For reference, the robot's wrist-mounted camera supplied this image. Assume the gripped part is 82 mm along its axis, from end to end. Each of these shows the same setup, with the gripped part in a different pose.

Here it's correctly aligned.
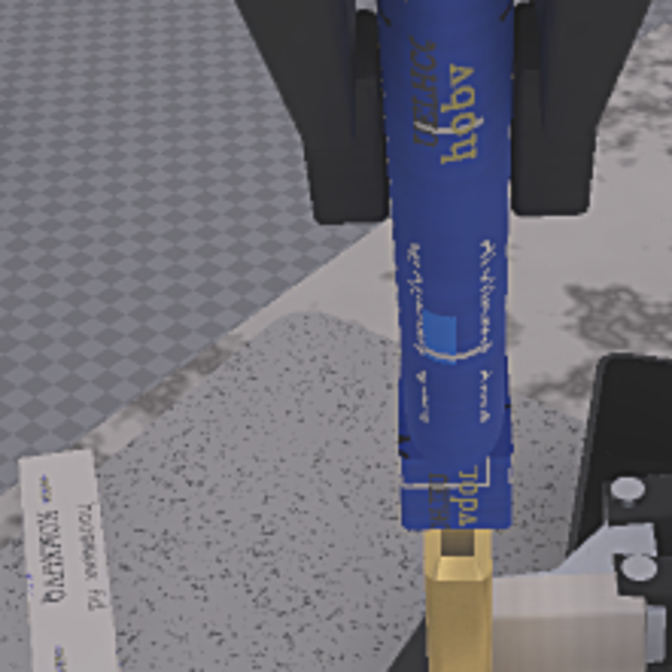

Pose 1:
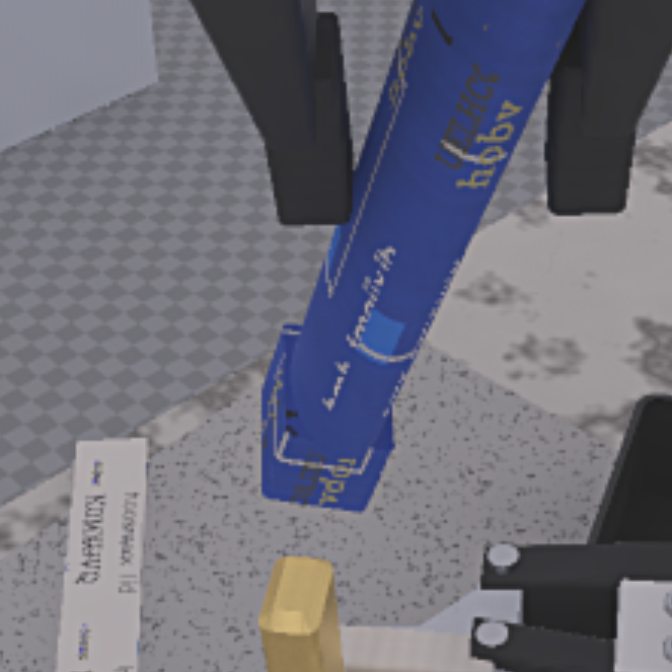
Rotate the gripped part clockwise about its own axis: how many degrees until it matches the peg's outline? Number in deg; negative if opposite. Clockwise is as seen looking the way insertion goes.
13
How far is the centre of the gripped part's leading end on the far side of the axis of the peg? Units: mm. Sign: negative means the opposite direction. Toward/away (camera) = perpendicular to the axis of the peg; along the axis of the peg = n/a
-2
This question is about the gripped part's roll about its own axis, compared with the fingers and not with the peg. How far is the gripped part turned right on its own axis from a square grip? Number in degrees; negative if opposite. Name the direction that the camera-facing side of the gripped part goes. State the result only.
5
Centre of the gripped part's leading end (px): (311, 449)
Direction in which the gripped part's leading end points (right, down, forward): [-0.25, 0.65, 0.72]
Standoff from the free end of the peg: 25 mm

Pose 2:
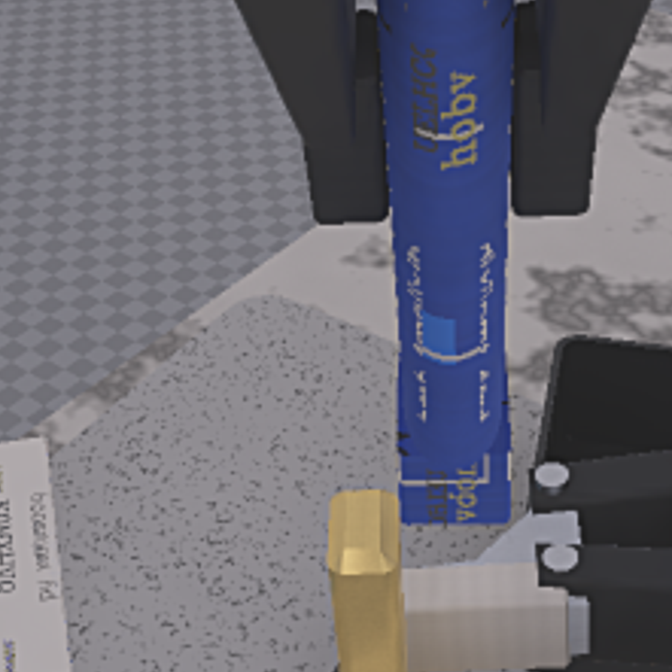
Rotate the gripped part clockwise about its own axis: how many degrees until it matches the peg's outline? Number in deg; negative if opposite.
-1
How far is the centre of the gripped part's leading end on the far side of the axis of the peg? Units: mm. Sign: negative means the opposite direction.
6
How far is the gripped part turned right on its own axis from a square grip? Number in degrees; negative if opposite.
0
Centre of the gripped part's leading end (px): (453, 470)
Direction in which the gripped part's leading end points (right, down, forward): [0.09, 0.71, 0.69]
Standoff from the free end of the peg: 1 mm

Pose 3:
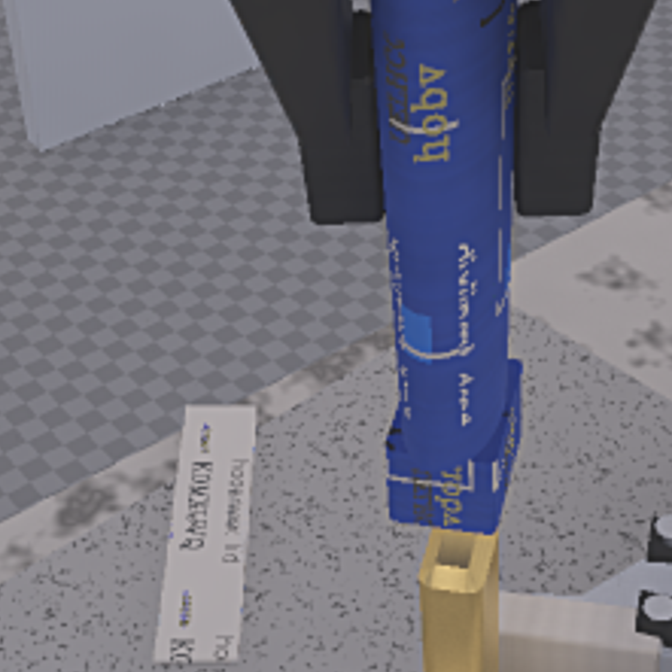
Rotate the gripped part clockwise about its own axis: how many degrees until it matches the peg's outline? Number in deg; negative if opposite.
0
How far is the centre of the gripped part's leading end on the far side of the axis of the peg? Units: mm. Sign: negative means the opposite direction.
0
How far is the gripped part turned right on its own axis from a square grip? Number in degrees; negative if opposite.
-12
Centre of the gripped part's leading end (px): (456, 476)
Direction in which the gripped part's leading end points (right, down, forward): [0.09, 0.73, 0.68]
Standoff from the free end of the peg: 11 mm

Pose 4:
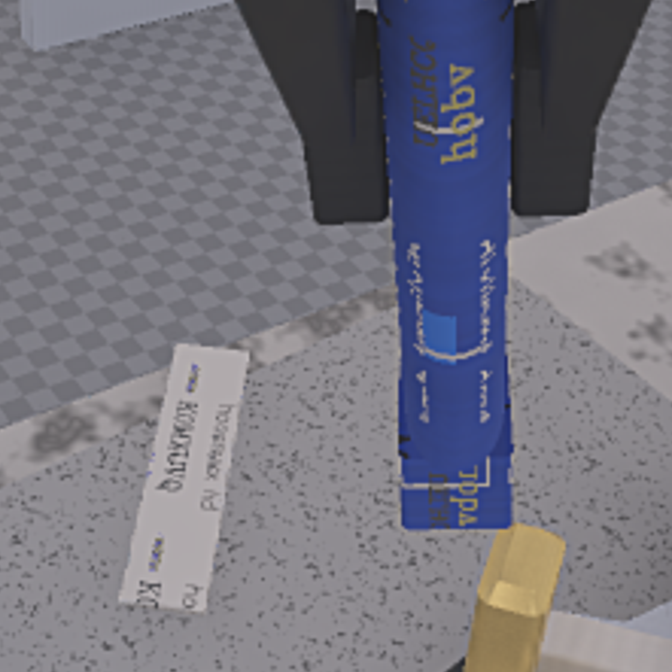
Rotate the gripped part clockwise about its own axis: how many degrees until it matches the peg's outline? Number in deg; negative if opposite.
16
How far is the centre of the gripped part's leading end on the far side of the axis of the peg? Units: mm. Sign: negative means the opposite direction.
7
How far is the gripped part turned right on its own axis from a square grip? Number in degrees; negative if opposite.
0
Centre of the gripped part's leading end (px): (455, 476)
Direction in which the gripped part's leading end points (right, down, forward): [0.09, 0.73, 0.68]
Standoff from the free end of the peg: 4 mm

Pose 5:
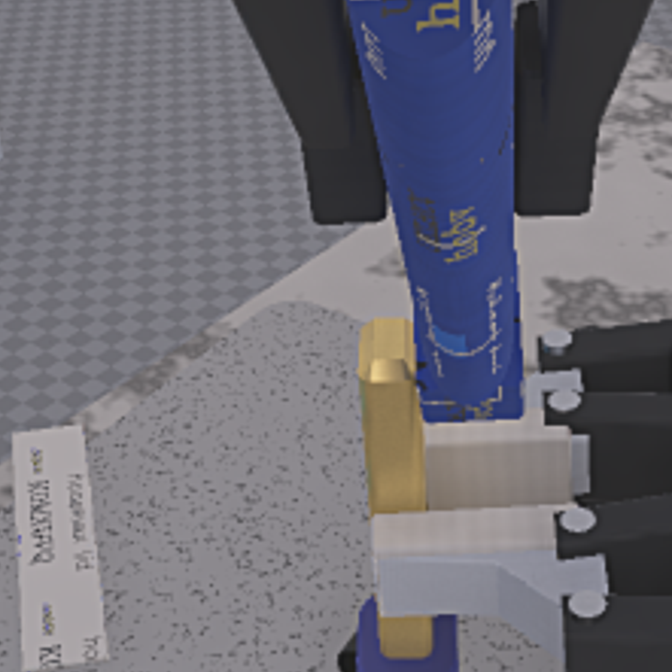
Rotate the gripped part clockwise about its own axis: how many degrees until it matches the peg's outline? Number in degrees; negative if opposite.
0
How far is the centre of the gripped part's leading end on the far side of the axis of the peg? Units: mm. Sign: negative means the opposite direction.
-11
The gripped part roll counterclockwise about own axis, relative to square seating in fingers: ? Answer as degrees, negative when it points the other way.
1
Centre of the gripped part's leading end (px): (470, 356)
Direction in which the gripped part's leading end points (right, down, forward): [0.15, 0.34, 0.93]
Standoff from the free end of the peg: 5 mm
